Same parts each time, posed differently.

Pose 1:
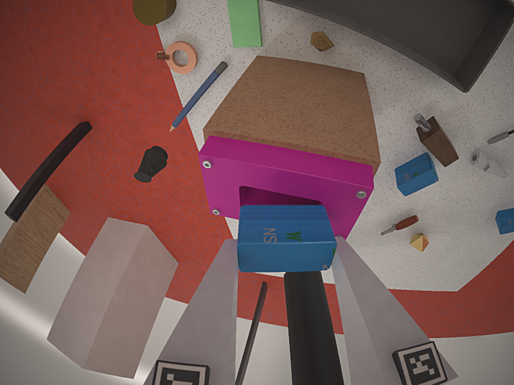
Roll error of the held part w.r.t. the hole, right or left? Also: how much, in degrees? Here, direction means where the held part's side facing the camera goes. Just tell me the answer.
2° left
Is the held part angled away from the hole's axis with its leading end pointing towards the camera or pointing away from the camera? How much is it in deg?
17° away
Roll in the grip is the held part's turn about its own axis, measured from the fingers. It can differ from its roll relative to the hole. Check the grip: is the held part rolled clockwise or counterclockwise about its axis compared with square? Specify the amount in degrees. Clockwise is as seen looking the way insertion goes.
0°
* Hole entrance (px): x=279, y=205
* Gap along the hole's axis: 9 mm

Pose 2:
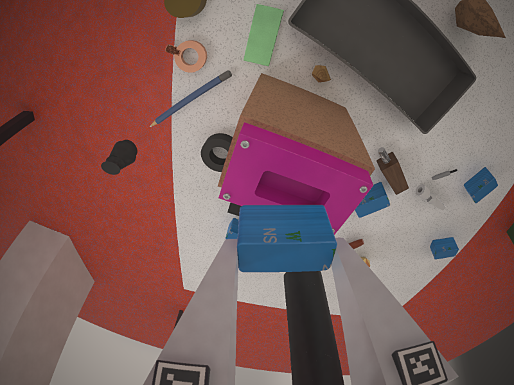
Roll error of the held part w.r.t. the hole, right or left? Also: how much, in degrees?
19° left
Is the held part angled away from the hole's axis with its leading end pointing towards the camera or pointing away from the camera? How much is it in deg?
5° away
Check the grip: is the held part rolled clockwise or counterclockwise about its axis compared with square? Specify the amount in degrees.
0°
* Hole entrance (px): x=292, y=194
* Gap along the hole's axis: 33 mm

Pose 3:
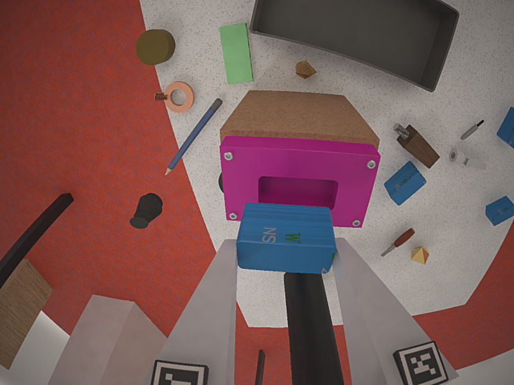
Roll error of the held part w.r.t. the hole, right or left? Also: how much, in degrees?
1° right
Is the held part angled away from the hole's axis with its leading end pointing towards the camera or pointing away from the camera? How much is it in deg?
2° towards
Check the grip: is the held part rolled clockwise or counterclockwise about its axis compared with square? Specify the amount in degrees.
0°
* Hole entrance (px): x=297, y=194
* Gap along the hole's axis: 20 mm

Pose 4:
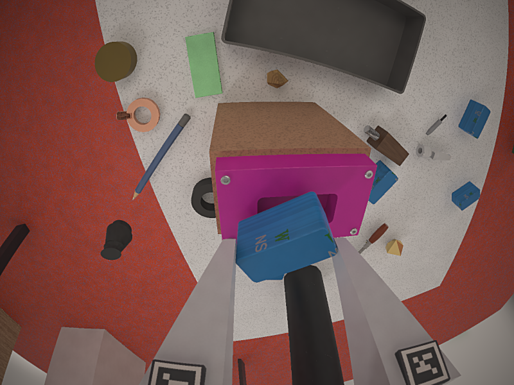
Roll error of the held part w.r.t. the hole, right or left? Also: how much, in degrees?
28° left
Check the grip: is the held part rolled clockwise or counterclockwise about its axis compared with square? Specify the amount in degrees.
28° counterclockwise
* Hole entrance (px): x=297, y=211
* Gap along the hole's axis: 8 mm

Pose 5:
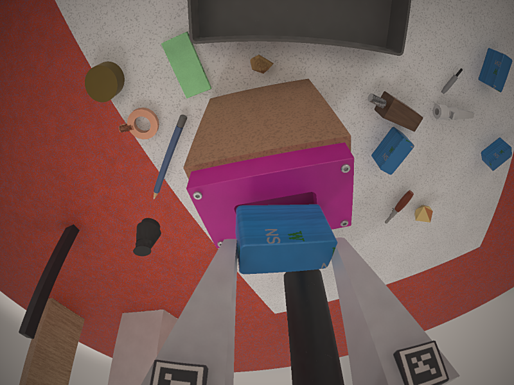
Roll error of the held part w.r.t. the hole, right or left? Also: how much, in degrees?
17° right
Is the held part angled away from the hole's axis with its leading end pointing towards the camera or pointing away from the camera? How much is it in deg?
4° away
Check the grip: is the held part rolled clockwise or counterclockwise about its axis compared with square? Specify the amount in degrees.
4° clockwise
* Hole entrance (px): x=277, y=212
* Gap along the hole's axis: 9 mm
